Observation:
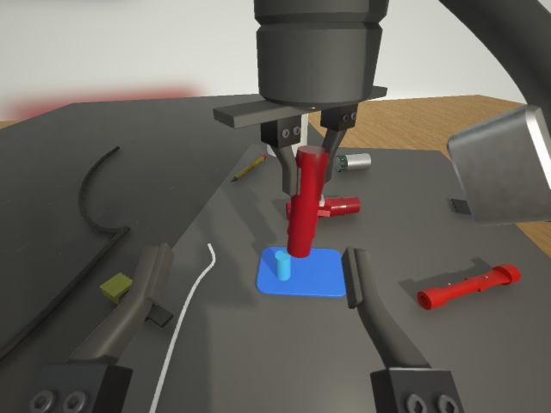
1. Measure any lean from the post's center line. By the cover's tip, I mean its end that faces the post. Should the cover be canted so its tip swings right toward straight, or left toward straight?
Right
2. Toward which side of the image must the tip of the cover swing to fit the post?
Right
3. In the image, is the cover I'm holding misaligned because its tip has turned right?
No
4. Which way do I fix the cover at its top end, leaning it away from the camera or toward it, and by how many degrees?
Toward the camera, 4.7°
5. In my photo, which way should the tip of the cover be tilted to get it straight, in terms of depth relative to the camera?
Away from the camera
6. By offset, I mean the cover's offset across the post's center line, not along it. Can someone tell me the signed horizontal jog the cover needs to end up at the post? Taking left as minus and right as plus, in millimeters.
-13.1 mm
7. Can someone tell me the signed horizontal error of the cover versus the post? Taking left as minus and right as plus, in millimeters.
+13.1 mm
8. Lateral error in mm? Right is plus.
13.1 mm
